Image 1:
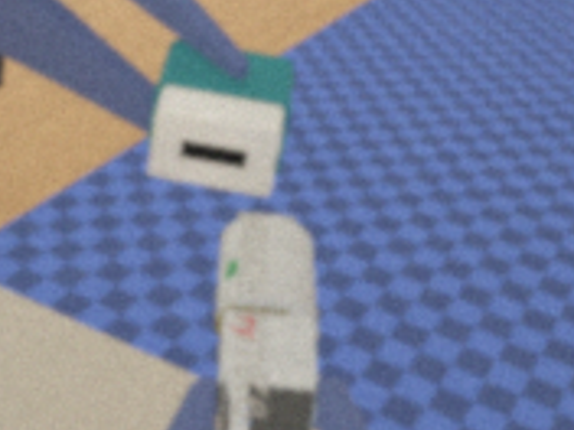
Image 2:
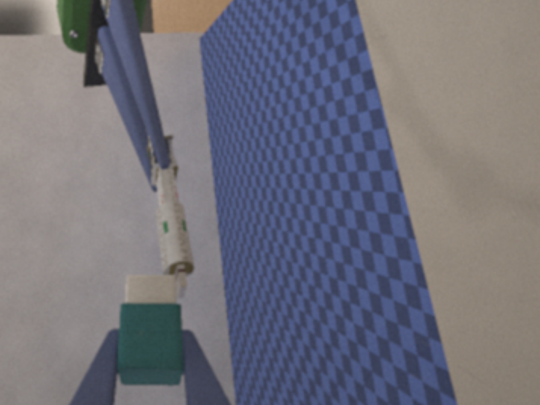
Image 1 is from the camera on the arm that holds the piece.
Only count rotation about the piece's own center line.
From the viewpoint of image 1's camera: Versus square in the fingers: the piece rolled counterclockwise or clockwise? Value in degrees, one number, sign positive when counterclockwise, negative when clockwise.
-5.5
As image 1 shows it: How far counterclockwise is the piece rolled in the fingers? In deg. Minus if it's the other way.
-5.5
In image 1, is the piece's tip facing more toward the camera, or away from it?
Away
